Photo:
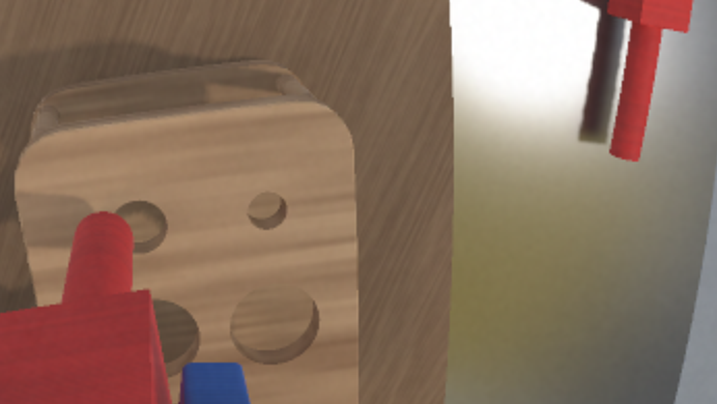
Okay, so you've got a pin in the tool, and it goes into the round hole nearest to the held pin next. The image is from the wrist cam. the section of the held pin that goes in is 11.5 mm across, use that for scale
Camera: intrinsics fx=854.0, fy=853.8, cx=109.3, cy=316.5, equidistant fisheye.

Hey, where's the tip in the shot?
(103,239)
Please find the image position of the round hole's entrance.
(138,227)
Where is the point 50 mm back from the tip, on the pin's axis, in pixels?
(88,372)
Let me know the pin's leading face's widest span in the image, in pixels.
59 px
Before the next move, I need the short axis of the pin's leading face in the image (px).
54 px
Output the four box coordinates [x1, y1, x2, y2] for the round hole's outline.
[109, 200, 167, 254]
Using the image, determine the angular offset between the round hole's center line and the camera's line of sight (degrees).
21°
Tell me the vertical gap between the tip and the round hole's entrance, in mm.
8.2 mm
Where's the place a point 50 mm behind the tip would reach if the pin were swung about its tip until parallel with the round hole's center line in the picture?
(103,372)
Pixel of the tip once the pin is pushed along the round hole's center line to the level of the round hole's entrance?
(103,224)
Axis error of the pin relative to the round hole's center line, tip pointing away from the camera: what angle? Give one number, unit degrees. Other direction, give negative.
0
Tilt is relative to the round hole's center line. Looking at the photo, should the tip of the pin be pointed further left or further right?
It should be pointed further left.
